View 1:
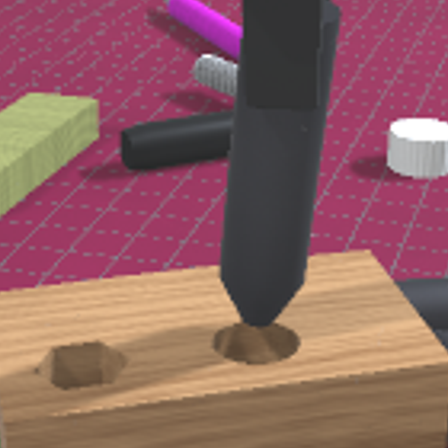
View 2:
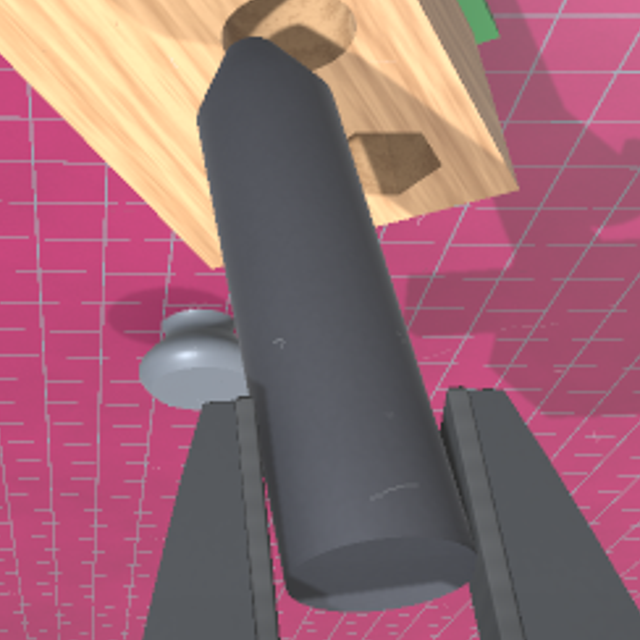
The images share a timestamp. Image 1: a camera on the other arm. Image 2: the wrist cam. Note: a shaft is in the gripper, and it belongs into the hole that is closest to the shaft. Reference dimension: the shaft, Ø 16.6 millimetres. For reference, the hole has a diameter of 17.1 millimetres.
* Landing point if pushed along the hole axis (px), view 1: [257, 329]
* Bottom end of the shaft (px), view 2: [250, 55]
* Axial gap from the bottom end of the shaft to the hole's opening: 3 mm
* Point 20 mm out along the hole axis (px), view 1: [257, 248]
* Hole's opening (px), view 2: [288, 34]
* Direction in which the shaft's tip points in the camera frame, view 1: [-0.16, 0.75, 0.64]
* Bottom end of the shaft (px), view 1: [257, 317]
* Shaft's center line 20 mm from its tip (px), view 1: [266, 229]

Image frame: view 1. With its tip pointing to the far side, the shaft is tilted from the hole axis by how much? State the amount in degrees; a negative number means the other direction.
5

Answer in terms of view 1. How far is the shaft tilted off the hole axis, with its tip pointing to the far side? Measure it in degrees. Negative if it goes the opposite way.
5

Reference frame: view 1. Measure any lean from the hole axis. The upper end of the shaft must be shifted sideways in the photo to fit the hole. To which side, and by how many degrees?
Left, 4°

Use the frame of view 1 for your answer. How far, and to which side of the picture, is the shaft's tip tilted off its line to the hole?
4° to the left

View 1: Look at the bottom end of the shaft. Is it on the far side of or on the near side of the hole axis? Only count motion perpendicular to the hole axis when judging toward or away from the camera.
Far side

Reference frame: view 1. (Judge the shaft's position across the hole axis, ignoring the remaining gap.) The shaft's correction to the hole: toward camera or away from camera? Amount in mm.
Toward camera, 5 mm.
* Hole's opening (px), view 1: [256, 342]
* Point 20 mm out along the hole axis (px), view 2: [308, 163]
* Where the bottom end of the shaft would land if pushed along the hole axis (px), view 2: [248, 39]
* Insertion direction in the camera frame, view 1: [-0.08, 0.81, 0.58]
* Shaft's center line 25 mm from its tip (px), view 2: [290, 212]

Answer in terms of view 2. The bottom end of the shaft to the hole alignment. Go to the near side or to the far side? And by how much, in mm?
0 mm

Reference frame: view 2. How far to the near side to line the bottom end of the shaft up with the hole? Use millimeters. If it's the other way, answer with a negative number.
0

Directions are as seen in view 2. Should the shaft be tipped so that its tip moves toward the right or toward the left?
Its tip should move toward the right.

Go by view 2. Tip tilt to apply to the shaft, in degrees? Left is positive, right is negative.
-5°
